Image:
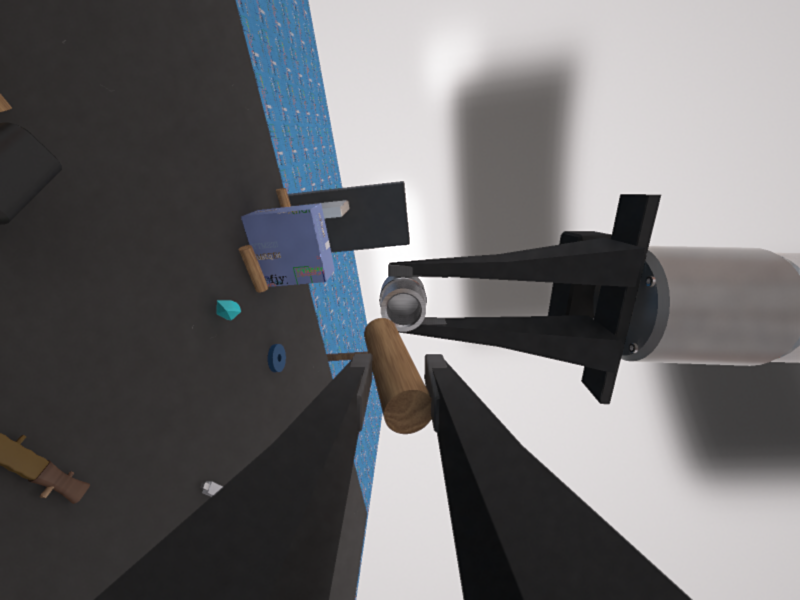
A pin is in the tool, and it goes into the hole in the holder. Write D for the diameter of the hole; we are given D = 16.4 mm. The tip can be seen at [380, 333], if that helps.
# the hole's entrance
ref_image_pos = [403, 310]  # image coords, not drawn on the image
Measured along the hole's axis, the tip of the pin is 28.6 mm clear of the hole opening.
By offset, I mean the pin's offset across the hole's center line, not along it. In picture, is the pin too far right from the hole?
No
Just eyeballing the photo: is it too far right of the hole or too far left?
It's too far left.
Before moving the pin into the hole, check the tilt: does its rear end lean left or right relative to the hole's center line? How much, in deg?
right, 11°
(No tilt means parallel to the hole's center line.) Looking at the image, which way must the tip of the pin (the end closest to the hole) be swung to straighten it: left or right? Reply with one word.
right
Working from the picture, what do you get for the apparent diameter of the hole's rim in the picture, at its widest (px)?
33 px
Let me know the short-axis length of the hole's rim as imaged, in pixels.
31 px
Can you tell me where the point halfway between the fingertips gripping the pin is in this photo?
[398, 366]
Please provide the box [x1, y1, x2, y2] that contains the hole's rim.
[386, 294, 419, 325]
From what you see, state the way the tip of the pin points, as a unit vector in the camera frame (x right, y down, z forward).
[-0.20, -0.30, 0.93]
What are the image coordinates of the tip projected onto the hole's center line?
[403, 334]
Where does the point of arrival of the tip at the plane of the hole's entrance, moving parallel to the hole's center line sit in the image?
[383, 309]
